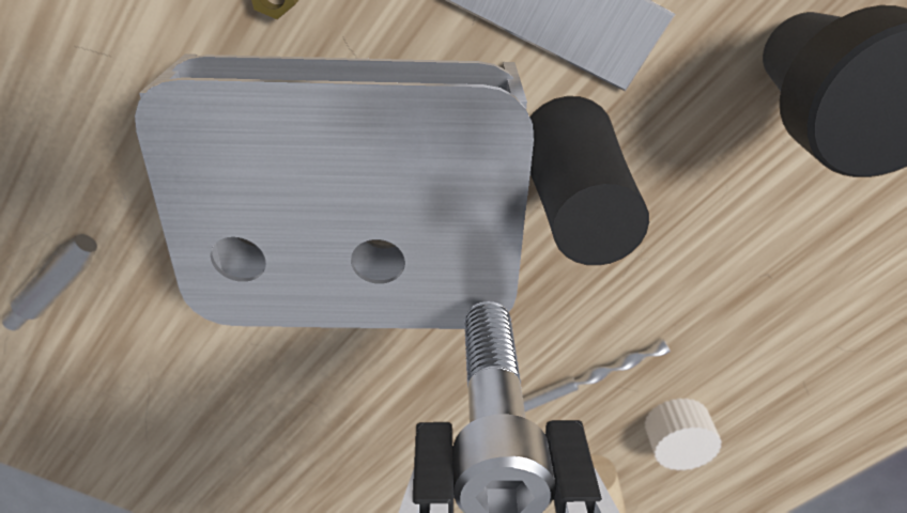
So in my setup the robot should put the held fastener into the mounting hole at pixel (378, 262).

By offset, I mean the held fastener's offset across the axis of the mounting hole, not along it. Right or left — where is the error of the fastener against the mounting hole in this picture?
Right
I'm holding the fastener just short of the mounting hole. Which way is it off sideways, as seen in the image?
Right.
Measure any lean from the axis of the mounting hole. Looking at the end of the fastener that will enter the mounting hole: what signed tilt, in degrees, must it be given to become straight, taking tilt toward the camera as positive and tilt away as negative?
3°
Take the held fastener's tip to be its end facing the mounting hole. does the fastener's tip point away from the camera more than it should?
yes
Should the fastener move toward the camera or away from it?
toward
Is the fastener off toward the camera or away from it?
away
